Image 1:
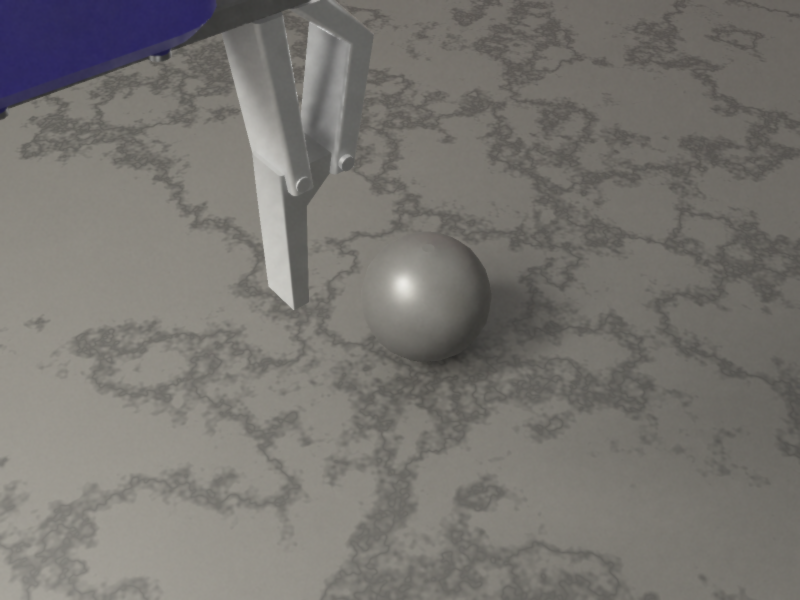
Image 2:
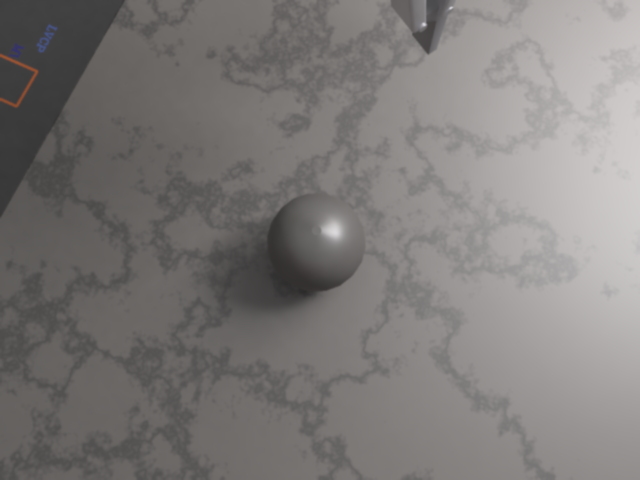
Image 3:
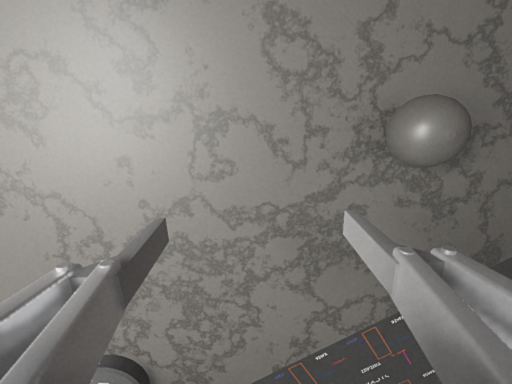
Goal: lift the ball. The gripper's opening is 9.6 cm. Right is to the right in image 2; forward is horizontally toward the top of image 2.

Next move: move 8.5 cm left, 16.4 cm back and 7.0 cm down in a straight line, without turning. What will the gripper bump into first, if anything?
Nothing
